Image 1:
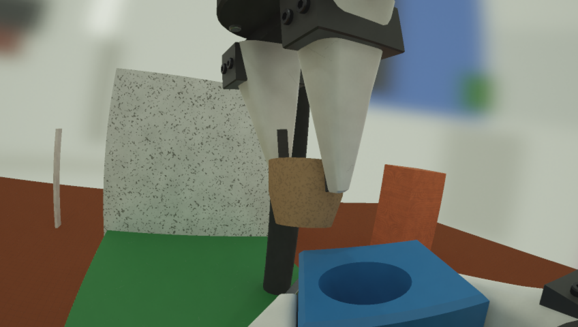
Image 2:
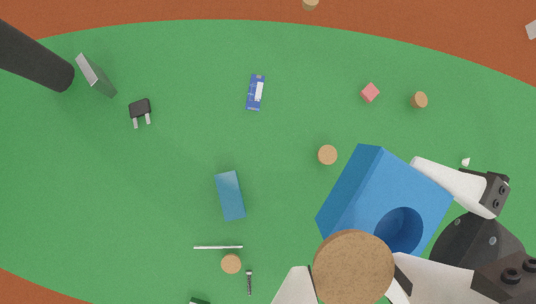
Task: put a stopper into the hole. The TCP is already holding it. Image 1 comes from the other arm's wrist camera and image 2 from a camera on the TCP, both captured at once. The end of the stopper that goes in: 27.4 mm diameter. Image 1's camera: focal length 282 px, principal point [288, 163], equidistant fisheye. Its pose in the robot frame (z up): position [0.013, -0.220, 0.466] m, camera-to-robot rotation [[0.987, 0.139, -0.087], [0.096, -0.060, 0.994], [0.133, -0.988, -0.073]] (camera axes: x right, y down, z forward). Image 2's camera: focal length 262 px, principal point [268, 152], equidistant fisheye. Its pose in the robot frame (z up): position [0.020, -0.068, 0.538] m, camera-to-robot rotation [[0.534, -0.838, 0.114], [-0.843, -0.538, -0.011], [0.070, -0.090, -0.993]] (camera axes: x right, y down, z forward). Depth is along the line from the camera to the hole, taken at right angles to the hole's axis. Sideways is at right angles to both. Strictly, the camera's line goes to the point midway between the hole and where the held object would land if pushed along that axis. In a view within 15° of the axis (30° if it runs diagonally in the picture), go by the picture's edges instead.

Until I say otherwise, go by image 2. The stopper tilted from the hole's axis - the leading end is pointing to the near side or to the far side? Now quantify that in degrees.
12 degrees to the far side

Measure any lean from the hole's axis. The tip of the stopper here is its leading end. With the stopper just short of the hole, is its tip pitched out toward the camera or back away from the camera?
Back away from the camera

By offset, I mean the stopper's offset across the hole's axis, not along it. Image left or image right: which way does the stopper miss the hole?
Image left

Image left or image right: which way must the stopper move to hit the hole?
Image right
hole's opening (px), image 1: [365, 280]
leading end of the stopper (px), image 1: [303, 224]
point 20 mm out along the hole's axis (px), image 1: [365, 216]
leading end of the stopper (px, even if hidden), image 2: [344, 256]
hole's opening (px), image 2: [399, 234]
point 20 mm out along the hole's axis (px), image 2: [418, 251]
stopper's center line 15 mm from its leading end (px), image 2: [350, 266]
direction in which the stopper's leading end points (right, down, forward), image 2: [0.13, 0.12, 0.98]
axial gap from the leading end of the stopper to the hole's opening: 11.7 mm
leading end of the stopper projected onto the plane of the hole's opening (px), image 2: [338, 244]
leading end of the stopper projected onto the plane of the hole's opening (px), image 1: [305, 254]
